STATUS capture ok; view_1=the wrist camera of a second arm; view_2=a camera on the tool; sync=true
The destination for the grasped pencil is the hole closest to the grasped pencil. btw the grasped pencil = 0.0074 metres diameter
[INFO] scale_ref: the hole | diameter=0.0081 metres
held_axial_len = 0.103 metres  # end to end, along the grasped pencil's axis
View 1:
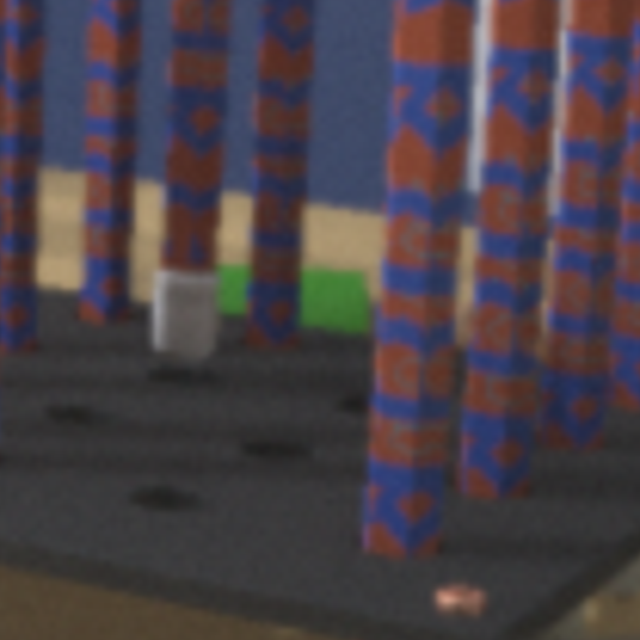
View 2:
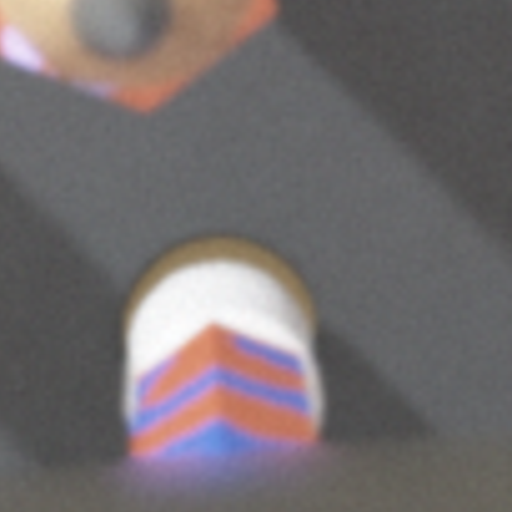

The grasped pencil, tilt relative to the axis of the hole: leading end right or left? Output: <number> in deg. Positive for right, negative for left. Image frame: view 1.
-1
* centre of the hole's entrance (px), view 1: [182, 375]
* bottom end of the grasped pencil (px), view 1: [183, 354]
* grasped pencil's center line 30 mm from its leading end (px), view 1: [197, 98]
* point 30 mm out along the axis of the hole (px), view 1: [194, 119]
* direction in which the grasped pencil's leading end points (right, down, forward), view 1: [-0.03, 0.96, 0.28]
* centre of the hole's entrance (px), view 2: [220, 335]
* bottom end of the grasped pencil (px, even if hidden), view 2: [220, 348]
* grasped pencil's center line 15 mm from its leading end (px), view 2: [227, 443]
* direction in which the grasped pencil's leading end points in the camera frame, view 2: [0.00, -0.18, 0.98]
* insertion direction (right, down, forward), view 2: [0.00, -0.16, 0.99]
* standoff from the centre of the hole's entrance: 2.5 mm
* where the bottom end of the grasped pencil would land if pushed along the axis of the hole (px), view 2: [219, 335]
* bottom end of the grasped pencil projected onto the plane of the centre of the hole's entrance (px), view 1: [182, 375]
